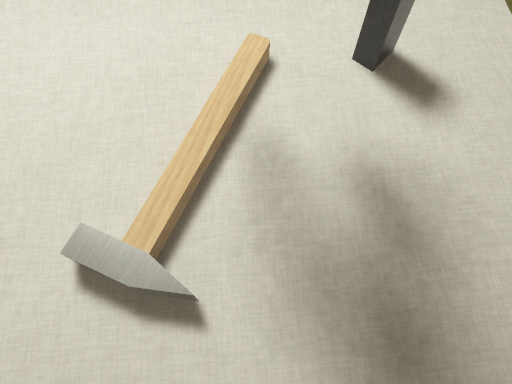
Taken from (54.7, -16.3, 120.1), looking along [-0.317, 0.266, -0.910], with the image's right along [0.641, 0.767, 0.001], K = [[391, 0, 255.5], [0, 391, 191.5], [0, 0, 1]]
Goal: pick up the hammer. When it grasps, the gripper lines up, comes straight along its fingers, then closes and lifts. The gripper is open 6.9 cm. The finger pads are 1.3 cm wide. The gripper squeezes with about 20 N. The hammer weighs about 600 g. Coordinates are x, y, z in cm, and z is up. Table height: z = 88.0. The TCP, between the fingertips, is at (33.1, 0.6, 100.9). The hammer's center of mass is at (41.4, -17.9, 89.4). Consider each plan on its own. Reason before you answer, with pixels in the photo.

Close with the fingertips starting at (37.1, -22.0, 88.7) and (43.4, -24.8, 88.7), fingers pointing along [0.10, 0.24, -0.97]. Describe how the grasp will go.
Open fingertips: (68, 240) and (75, 323)
Their height above the table: 0.7 cm
Way in: clear.
The fingers overlap it by 1.9 cm from their tips.
They only catch its edge, so the first finger pushes it aside.
Answer: A finger catches its edge, and pushes it aside.

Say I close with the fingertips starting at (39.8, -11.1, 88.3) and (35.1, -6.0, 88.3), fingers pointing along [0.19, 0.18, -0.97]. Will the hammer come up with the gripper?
Open fingertips: (193, 188) and (207, 124)
Their height above the table: 0.3 cm
Way in: a finger hits the hammer at (177, 178).
Answer: No
